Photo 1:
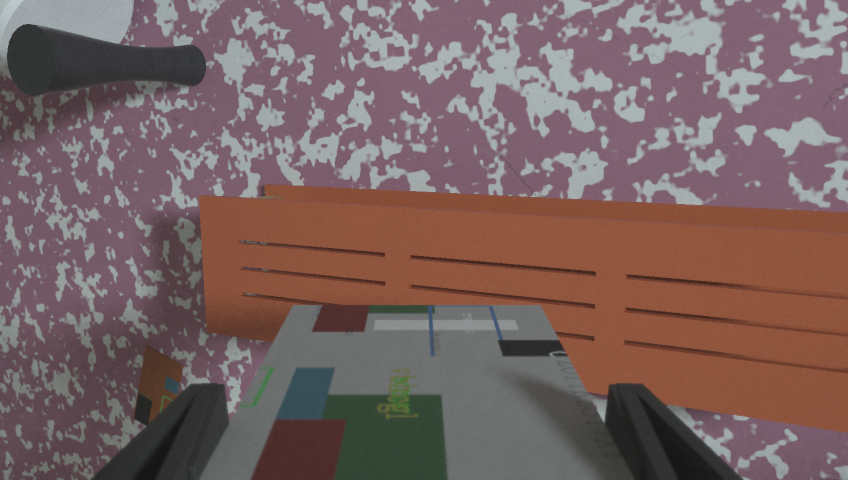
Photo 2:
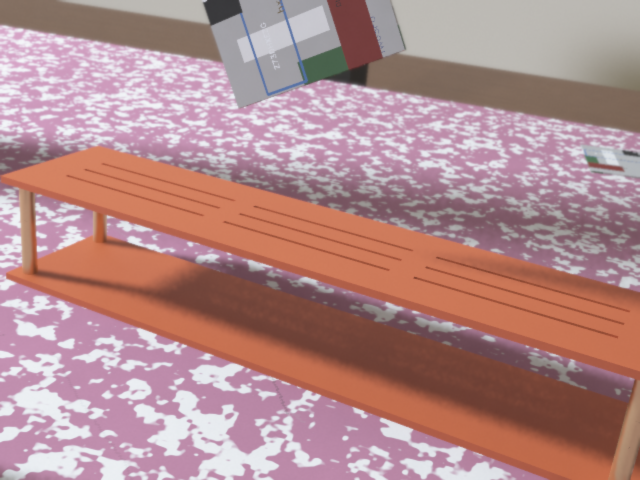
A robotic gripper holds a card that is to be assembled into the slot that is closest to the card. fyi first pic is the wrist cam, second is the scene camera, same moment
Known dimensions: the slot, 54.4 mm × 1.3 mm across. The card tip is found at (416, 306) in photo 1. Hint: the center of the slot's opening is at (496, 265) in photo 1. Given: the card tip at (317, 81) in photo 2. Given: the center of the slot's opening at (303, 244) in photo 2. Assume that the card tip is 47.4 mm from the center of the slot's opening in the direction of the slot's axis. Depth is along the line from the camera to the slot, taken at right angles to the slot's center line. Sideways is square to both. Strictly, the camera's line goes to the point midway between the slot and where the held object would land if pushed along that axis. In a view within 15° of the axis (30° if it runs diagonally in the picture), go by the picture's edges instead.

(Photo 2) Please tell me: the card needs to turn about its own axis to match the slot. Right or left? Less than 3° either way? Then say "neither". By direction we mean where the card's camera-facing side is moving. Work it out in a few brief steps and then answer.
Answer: Across its tip, its midline runs from (243, 107) to (401, 51)
Matched to the slot, that would run from (242, 107) to (401, 51)
So it's rolled about 1° left
So: neither
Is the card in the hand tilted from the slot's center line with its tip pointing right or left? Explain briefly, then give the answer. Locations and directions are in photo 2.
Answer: Tip at (317, 81)
20 mm back along its center line: (293, 7)
If it were straight, that would be at (324, 4)
The difference has a component of 30.5 px left
At about 3.85 px/mm, that's 30.5 / 3.85 = 7.9 mm
Its rear end leans asin(7.9 / 20) = 23° that way, so its tip points right
So: right
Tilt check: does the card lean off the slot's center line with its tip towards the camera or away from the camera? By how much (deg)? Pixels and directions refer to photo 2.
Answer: towards, 14°
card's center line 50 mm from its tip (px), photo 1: (416, 394)
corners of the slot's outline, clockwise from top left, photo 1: (410, 255), (592, 271), (591, 276), (410, 259)
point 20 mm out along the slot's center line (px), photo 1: (466, 280)
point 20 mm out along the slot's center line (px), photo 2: (308, 178)
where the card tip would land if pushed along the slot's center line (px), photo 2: (302, 244)
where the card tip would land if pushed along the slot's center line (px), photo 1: (496, 265)
